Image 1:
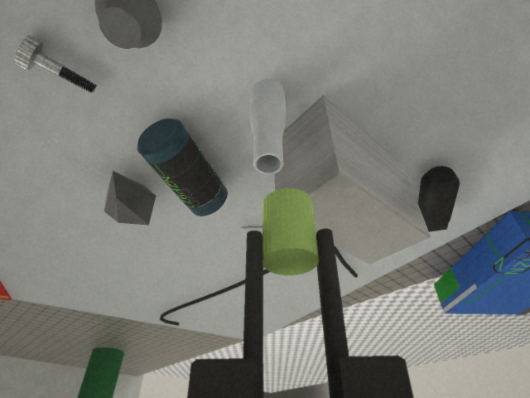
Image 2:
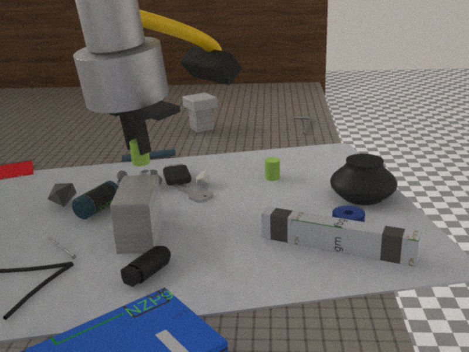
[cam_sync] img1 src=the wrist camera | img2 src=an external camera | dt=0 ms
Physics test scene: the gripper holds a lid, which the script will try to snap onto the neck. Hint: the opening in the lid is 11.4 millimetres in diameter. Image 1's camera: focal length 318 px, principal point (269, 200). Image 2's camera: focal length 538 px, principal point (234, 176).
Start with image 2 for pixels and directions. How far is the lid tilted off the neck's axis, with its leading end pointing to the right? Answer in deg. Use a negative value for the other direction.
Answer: 0.0
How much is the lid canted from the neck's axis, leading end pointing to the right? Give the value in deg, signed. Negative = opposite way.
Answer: 0.0
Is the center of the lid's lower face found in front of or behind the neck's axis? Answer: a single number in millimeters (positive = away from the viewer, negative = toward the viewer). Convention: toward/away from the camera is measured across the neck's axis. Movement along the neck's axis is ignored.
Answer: -9
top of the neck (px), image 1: (268, 164)
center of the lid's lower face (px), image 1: (287, 204)
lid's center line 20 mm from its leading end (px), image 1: (290, 255)
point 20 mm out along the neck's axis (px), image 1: (268, 208)
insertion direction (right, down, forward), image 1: [-0.01, -0.77, 0.64]
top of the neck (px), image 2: (144, 171)
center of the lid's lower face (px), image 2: (141, 163)
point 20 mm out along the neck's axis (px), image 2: (142, 152)
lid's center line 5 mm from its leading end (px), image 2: (140, 158)
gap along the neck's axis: 13 mm
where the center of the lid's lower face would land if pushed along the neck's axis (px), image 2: (142, 175)
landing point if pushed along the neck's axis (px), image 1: (285, 177)
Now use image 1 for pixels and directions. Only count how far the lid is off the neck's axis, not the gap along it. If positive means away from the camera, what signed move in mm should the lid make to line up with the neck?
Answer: -7 mm
